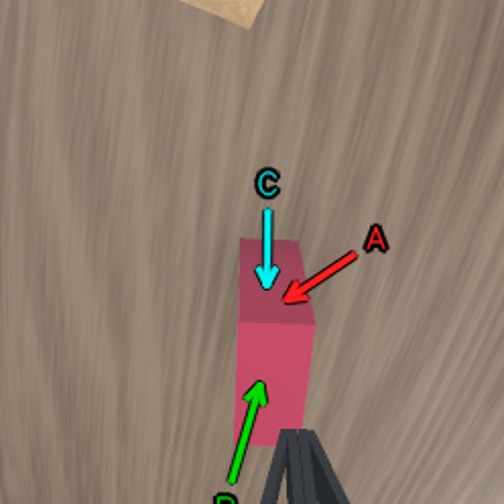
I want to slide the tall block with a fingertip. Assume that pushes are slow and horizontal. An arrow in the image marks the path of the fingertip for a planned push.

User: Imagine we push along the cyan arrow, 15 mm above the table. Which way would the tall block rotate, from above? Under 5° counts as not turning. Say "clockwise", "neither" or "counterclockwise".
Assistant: neither

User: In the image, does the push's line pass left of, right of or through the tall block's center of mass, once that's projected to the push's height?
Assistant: Through it
